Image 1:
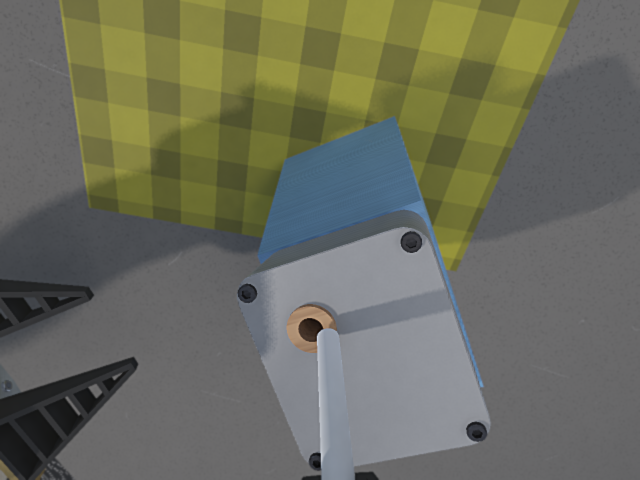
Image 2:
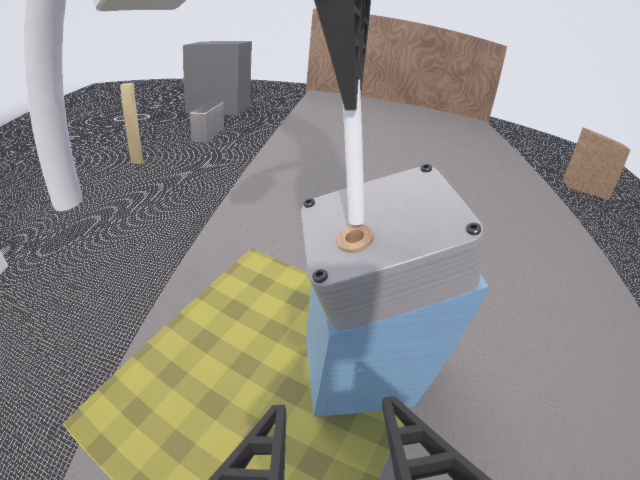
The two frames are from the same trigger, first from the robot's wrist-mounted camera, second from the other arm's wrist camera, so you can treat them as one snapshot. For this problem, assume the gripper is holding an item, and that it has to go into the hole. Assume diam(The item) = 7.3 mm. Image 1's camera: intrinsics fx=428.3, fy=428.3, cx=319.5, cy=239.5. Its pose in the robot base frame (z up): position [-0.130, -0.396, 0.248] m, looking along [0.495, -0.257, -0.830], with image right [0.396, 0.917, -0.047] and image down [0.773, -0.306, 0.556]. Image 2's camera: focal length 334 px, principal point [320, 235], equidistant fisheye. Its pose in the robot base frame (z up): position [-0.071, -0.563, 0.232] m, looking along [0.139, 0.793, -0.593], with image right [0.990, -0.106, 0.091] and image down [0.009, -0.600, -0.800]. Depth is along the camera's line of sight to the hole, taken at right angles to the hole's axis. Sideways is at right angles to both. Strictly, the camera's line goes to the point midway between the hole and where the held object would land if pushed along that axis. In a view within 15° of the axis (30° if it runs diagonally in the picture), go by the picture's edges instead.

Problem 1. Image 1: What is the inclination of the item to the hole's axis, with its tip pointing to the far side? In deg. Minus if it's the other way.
-4

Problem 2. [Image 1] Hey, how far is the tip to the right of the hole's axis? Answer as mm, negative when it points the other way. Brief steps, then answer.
Tip at [328, 337], hole at [310, 330]
Gap along the axis ≈ 3.4 mm
Pushed straight in, it lands at [329, 333]
Its miss has a component of 18.6 px right
Scale that way ≈ 2.97 px/mm
Offset = 18.6 / 2.97 = 6.3 mm
=> 6.3

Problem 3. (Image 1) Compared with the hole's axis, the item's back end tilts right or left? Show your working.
Tip at [328, 337]
30 mm back along its center line: [333, 405]
If it were straight, that would be at [308, 389]
The difference has a component of 29.4 px right
At about 3.83 px/mm, that's 29.4 / 3.83 = 7.7 mm
Its back end leans asin(7.7 / 30) = 15° that way, so its tip points left
=> Right

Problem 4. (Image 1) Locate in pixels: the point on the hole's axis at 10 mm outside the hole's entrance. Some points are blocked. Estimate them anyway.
[304, 343]

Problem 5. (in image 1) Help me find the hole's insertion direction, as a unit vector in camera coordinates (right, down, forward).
[0.19, -0.23, 0.95]

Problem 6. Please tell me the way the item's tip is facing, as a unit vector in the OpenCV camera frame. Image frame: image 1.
[-0.03, -0.39, 0.92]

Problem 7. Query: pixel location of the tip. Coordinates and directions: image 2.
[356, 221]

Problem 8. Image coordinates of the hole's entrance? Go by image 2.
[354, 236]

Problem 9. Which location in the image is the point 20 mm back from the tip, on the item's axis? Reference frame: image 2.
[355, 180]

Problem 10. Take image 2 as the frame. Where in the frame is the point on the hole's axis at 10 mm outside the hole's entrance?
[349, 219]

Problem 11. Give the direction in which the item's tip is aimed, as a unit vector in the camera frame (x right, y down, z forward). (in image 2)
[0.07, 0.87, 0.49]

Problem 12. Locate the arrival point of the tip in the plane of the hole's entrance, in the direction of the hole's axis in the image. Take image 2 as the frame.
[357, 227]
